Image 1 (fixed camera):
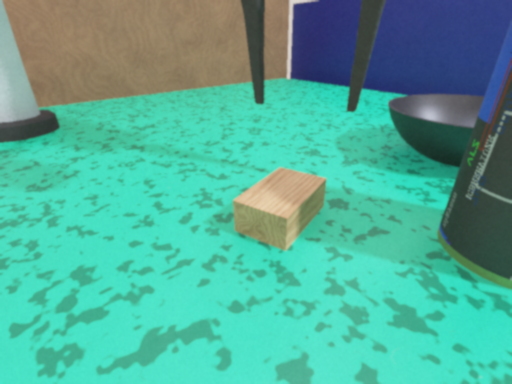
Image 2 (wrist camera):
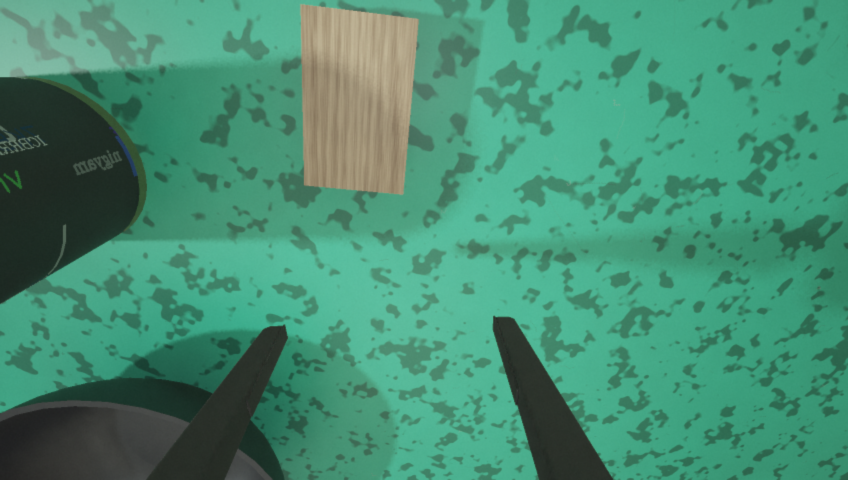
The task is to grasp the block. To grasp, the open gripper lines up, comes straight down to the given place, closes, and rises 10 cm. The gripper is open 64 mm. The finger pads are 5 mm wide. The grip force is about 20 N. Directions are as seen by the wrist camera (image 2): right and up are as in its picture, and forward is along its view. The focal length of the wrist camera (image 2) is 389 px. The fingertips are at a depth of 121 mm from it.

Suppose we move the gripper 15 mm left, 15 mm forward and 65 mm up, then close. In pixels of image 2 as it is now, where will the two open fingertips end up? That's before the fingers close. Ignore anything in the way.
(257, 134) and (441, 127)

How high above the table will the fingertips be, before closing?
17 mm

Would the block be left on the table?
No.

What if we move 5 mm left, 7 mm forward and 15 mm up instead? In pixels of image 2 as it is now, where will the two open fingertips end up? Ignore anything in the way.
(278, 280) and (474, 272)

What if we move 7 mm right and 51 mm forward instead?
(342, 303) and (486, 297)

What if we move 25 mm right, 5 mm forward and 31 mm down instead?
(370, 424) and (568, 415)

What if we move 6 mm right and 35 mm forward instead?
(332, 310) and (491, 304)

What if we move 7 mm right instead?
(310, 330) and (516, 322)

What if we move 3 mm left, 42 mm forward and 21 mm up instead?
(315, 257) and (468, 251)
